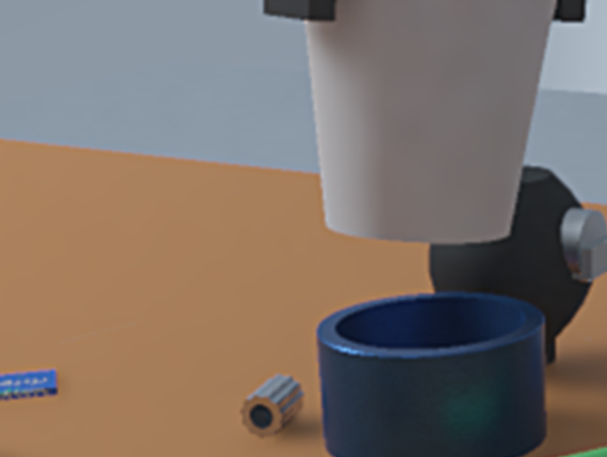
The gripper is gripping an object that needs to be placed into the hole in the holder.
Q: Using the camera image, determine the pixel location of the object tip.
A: [417, 228]
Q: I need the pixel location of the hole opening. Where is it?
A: [429, 322]
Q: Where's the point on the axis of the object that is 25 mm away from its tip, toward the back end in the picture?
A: [422, 139]
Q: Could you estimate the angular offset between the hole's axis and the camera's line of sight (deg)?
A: 75°
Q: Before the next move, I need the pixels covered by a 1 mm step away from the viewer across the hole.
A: 0.9
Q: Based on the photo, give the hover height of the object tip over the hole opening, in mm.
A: 30 mm
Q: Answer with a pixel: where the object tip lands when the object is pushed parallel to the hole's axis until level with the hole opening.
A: [422, 329]
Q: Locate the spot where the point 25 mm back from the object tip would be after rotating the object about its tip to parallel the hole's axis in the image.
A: [413, 140]
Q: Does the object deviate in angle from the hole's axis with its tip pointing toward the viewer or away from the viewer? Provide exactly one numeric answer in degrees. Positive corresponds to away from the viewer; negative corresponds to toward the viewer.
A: -5
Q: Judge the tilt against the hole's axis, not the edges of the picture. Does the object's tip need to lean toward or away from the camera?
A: It needs to lean away from the camera.
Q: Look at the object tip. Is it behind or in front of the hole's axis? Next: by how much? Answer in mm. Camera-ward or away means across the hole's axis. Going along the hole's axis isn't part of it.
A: Hard to tell from this view: probably between 10 mm in front and 1 mm behind. A closer look or another angle would help.
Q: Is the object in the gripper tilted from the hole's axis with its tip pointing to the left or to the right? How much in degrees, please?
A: Left, 6°
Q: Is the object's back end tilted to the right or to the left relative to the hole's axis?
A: Right
